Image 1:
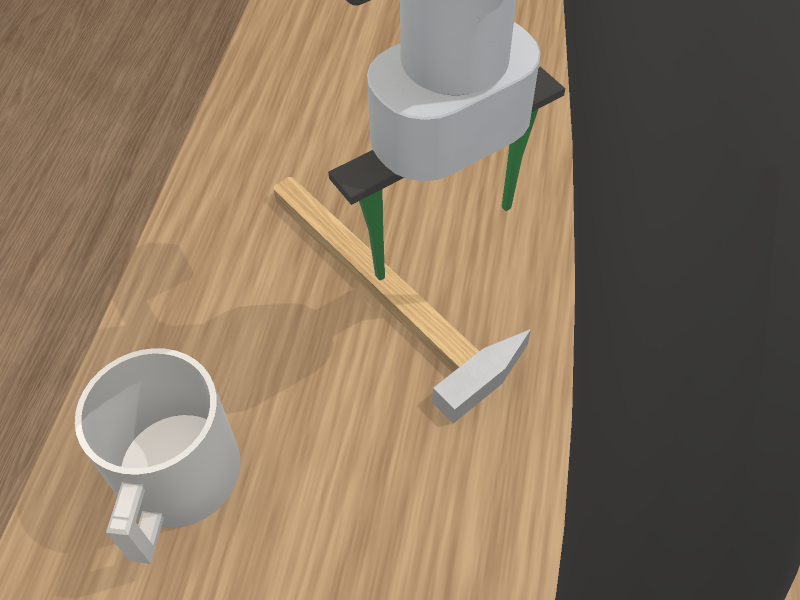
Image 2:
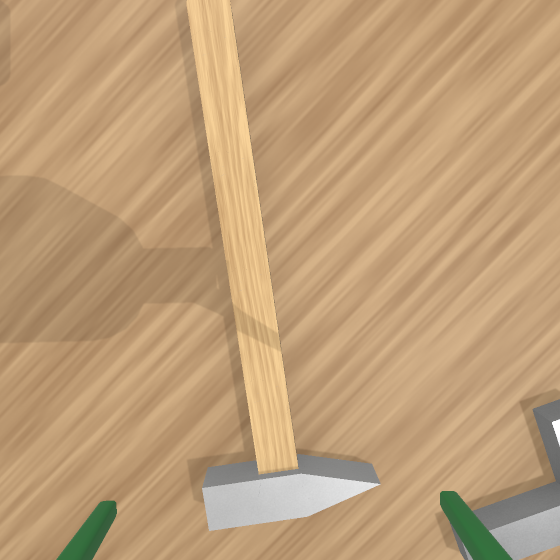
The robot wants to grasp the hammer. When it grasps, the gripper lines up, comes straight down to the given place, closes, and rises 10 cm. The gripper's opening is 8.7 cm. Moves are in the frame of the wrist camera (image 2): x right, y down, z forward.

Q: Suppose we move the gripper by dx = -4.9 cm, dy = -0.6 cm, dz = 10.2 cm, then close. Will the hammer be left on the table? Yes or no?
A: Yes
